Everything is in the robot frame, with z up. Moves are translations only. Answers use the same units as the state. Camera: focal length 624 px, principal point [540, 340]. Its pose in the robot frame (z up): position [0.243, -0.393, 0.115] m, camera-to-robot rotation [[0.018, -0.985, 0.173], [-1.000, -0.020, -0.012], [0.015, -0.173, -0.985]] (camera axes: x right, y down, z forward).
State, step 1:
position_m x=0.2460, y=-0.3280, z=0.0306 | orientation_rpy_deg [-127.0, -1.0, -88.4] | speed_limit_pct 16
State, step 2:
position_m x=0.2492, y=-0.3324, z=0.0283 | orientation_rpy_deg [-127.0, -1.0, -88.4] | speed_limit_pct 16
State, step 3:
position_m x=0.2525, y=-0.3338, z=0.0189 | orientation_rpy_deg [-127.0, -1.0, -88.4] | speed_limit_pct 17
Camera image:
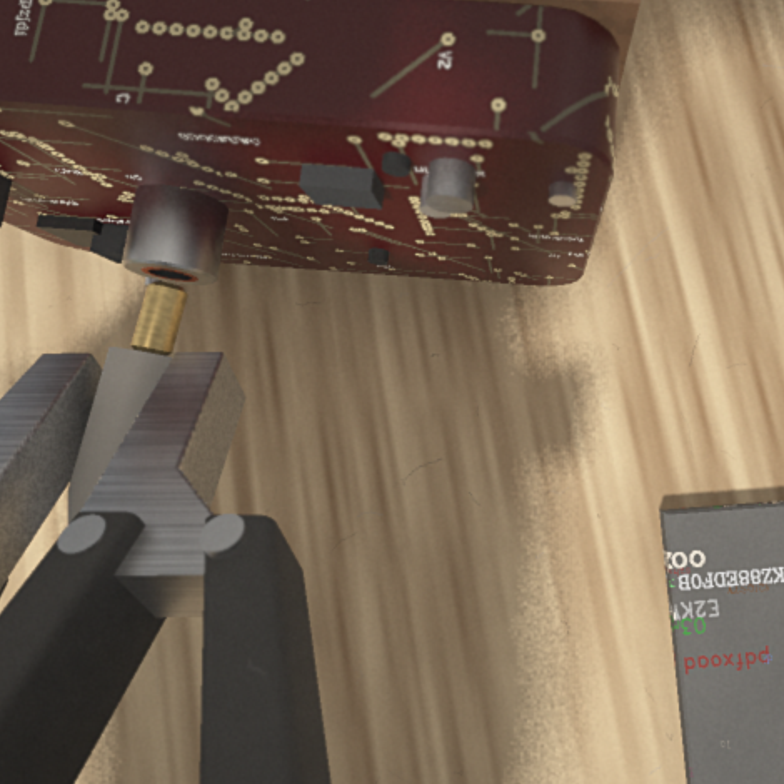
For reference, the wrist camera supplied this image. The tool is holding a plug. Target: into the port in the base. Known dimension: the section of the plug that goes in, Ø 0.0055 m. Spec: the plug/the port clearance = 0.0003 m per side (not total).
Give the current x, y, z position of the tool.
x=0.2525, y=-0.3338, z=0.0189
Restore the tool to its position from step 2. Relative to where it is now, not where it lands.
x=-0.0033, y=0.0014, z=0.0094
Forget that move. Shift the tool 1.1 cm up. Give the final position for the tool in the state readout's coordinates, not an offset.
x=0.2525, y=-0.3338, z=0.0299
